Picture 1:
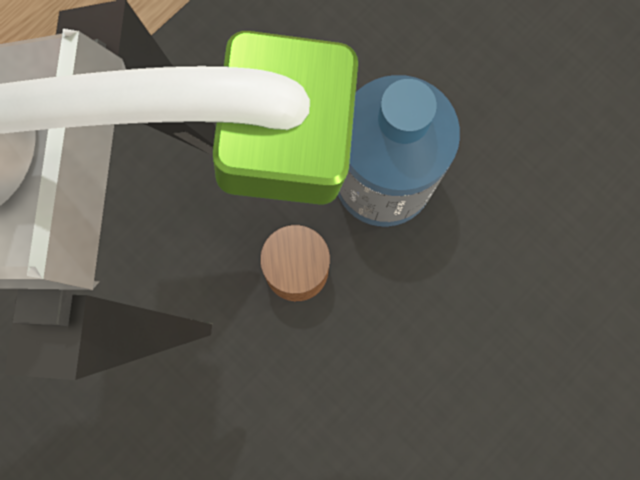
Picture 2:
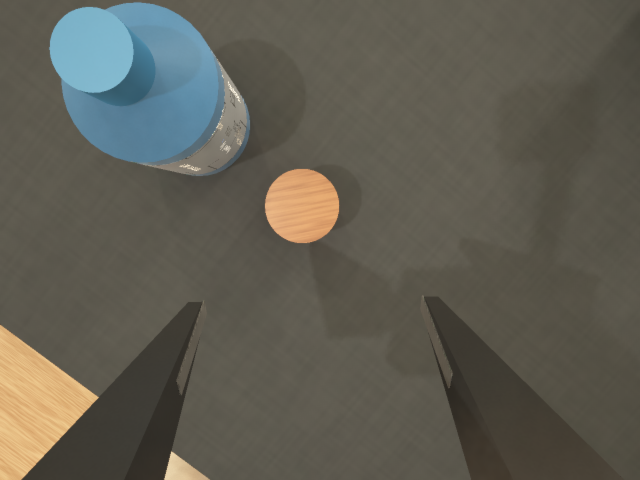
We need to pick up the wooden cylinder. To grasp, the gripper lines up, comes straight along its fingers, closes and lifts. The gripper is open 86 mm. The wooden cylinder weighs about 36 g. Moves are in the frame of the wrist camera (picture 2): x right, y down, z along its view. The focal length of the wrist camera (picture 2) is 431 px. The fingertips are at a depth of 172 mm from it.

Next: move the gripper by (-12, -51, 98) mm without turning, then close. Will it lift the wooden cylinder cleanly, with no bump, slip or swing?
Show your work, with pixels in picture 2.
Open fingertips: (228, 201) and (365, 199)
Their height above the table: 18 mm
Way in: clear.
The fingers overlap it by 30 mm from their tips.
Width at the pads: 42 mm
Once gripped, the pads press on it head-on.
Weight: about 36 g
Center of mass: (302, 205)
The pads can hold that.
Answer: Yes
